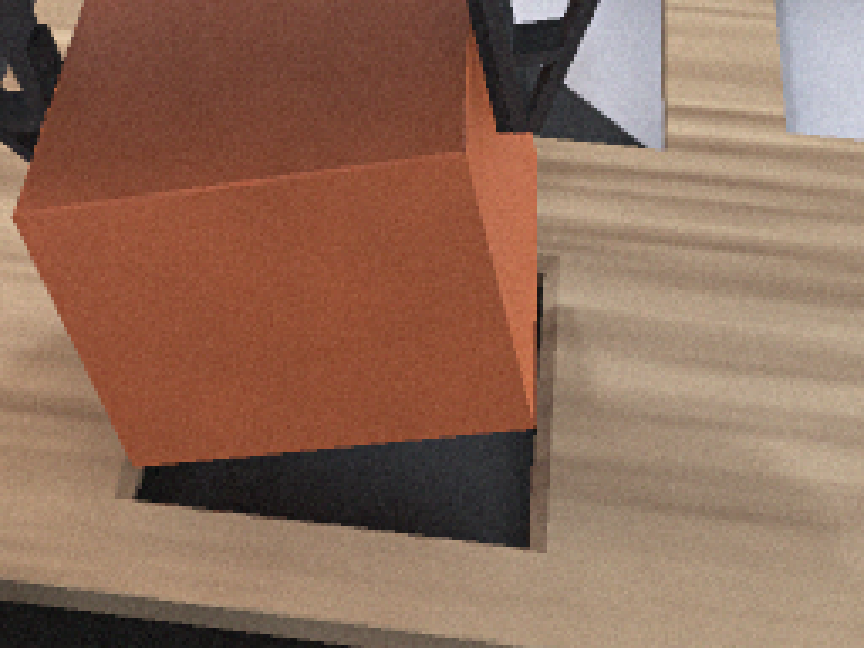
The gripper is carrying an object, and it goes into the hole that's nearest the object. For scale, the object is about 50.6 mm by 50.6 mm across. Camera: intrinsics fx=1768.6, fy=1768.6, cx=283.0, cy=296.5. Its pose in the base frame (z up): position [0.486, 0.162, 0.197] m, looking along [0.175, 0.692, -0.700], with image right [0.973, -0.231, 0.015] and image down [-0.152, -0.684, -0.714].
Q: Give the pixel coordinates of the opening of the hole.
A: [352, 369]
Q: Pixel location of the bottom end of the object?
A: [345, 306]
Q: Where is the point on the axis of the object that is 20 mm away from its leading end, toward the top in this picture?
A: [307, 192]
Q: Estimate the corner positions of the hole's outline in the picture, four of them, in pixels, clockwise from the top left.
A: [201, 225], [546, 263], [530, 539], [131, 489]
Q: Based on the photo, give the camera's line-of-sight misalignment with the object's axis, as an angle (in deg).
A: 48
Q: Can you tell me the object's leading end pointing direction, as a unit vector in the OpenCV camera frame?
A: [0.26, 0.71, 0.65]
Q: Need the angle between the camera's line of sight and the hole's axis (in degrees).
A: 43
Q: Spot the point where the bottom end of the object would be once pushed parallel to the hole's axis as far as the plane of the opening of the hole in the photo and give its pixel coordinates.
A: [341, 383]
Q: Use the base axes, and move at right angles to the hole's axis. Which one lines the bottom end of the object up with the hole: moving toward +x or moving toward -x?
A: +x
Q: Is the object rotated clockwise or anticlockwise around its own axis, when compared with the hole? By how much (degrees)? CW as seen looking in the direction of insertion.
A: 2° anticlockwise
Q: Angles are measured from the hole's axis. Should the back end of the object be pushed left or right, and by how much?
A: Right, 16°
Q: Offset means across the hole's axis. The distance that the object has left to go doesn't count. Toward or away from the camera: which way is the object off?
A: Toward the camera
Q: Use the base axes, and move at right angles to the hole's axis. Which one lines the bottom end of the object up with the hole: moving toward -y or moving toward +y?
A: +y
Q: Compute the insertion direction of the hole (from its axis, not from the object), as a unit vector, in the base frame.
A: [0.00, 0.00, -1.00]
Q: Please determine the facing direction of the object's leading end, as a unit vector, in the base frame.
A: [0.26, -0.10, -0.96]
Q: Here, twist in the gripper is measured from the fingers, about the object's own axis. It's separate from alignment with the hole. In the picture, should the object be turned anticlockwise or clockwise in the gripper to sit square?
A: clockwise
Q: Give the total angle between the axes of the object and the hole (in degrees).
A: 16
